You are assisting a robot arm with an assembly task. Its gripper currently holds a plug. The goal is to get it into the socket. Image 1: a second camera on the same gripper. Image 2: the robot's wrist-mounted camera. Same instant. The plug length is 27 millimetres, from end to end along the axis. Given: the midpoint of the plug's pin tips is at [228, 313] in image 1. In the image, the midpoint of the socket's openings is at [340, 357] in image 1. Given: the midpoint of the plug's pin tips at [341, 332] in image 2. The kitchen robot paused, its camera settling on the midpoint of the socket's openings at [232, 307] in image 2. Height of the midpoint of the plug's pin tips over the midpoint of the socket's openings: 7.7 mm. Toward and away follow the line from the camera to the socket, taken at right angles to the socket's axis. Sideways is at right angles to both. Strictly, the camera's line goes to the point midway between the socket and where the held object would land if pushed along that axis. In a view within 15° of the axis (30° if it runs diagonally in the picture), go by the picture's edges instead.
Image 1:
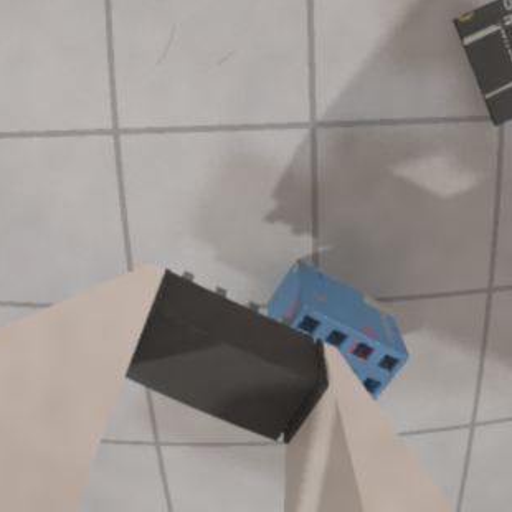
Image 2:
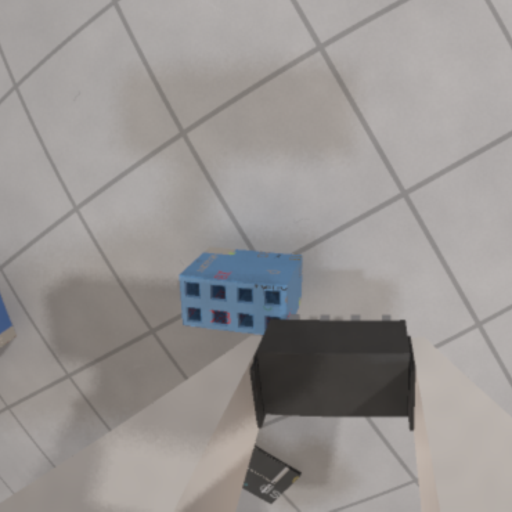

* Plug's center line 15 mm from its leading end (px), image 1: [223, 347]
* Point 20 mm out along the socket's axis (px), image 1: [350, 404]
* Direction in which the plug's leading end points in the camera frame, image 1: [-0.02, -0.17, 0.99]
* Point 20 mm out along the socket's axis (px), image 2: [210, 338]
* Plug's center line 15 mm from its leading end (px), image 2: [337, 359]
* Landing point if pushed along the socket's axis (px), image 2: [343, 319]
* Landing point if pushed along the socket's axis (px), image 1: [229, 298]

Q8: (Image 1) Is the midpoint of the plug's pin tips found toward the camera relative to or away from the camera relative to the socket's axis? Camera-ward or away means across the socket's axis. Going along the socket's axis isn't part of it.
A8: Toward

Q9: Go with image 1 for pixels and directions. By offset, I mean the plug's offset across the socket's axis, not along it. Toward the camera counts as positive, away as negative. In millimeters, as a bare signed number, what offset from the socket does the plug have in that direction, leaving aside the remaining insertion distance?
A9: 19.1

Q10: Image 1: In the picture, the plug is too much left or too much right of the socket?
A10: Too much left

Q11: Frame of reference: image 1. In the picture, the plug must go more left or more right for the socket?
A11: More right

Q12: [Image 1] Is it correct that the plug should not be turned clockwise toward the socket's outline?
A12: No

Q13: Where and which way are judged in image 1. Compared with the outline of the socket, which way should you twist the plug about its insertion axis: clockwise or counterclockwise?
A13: Twist it clockwise.
